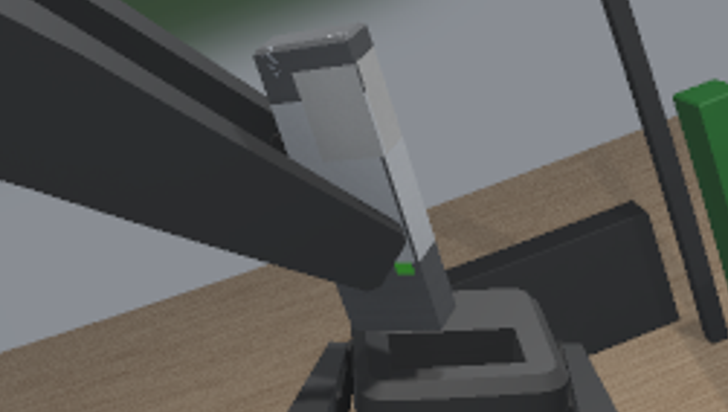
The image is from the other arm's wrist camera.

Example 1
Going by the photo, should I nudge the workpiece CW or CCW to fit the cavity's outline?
Nudge it 29° CCW.
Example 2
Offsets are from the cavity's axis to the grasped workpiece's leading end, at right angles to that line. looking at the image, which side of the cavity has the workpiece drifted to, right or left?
left
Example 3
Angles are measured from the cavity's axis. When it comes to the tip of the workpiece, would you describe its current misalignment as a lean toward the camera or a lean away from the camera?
Away
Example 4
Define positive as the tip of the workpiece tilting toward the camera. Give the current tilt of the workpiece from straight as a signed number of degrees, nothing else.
-4
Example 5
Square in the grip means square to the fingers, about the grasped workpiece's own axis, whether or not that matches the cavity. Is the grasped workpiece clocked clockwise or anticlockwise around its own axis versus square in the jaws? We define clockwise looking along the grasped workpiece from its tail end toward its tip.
Clockwise
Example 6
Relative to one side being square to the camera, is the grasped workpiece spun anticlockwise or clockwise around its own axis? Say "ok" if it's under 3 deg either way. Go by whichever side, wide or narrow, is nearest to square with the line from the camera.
Clockwise
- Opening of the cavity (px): [455, 348]
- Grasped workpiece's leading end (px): [405, 321]
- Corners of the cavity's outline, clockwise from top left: [387, 333], [514, 327], [526, 362], [391, 369]
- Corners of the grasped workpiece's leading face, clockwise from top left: [372, 312], [452, 312], [440, 330], [359, 330]
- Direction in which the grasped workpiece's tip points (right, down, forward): [0.29, 0.91, 0.30]
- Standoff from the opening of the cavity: 6.1 mm
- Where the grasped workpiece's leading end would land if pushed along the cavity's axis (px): [405, 350]
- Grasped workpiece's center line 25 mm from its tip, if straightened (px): [404, 196]
